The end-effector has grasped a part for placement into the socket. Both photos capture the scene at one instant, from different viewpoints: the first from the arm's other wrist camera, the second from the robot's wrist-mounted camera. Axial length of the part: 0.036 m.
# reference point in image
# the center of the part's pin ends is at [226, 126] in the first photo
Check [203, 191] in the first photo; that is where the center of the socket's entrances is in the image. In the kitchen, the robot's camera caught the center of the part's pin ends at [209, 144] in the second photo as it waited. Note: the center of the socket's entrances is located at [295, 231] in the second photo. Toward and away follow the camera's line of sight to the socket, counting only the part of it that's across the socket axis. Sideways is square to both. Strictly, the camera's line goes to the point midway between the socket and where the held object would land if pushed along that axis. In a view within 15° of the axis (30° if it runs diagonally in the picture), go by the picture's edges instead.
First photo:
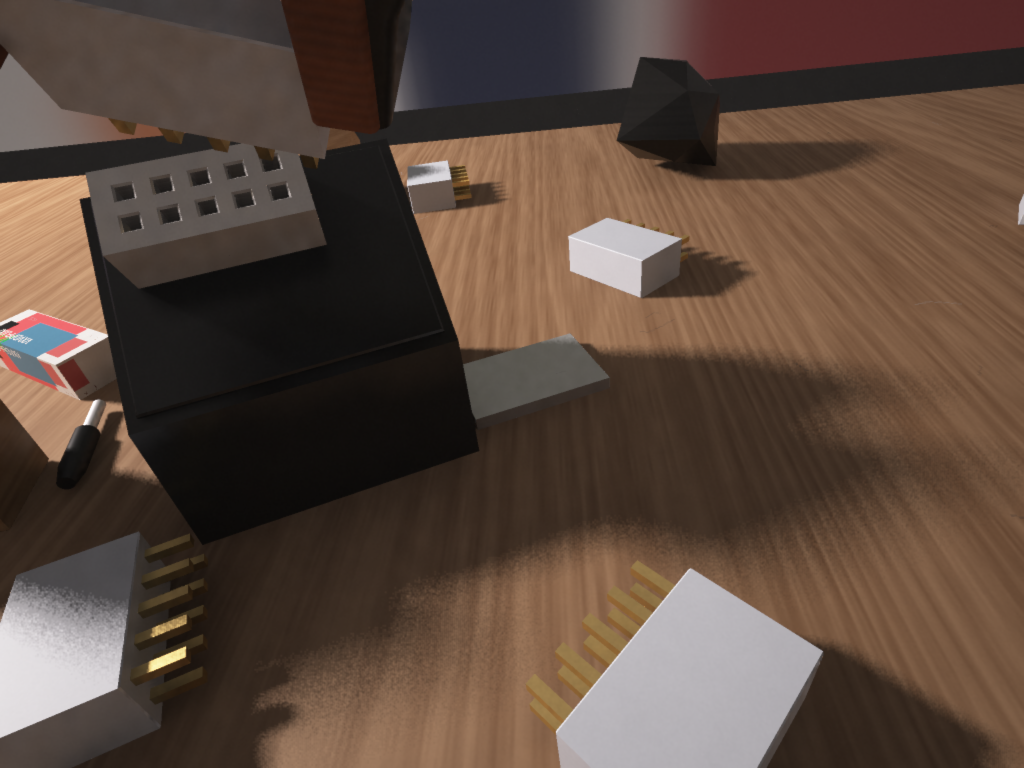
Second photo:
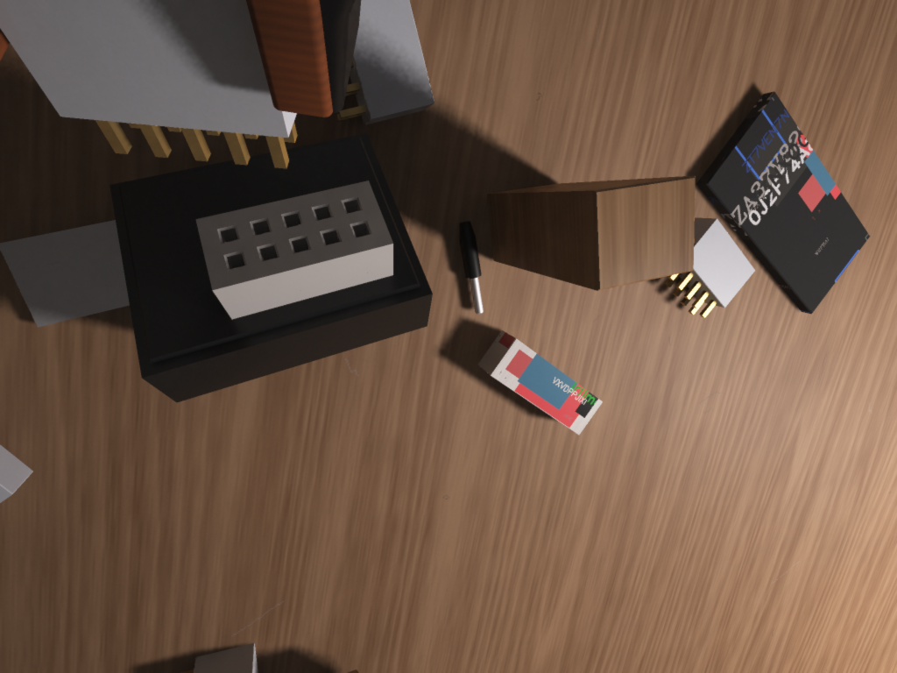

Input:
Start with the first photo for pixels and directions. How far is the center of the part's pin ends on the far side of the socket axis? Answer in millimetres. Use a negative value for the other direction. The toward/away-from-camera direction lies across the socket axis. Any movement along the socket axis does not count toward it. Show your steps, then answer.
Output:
The first photo: leading end at [226, 126], socket at [203, 191]
The second photo: leading end at [209, 144], socket at [295, 231]
Let g be the gap along the axis, d the offset away from the first photo's camera, and s the offset to the right in the first photo
s ≈ 10.2 mm
In the first photo it looks 8.5 mm out along the axis: 0.61 g + 0.79 d - 0.04 s = 8.5
In the second photo it looks 21.1 mm out along the axis: 0.59 g - 0.79 d - 0.17 s = 21.1
Solving: g = 26.5 mm, d = -9.1 mm
Answer: -9.1

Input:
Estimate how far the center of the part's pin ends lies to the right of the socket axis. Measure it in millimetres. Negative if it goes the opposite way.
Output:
10.2

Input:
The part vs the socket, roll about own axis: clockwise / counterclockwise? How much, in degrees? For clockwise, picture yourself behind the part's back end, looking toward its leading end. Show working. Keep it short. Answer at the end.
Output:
Across its leading end, its midline runs from [126, 106] to [321, 144]
Matched to the socket, that would run from [126, 144] to [318, 109]
So it's rolled about 25° clockwise
Answer: Clockwise, 25°

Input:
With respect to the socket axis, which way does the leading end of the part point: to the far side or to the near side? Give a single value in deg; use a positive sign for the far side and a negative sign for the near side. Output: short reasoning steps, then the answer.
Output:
If it were straight, the part would be seen about 42° from end-on
It's seen about 34° from end-on
Its back end leans 42 - 34 = 8° to the near side, so its leading end points to the far side
Answer: 8
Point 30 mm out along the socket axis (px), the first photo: [141, 92]
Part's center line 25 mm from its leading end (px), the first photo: [174, 24]
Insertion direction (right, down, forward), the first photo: [-0.15, 0.28, 0.95]
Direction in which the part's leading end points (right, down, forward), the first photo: [-0.19, 0.16, 0.97]
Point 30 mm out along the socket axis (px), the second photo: [270, 145]
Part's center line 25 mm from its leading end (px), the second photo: [157, 18]
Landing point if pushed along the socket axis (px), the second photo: [243, 220]
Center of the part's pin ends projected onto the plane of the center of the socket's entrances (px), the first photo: [263, 206]
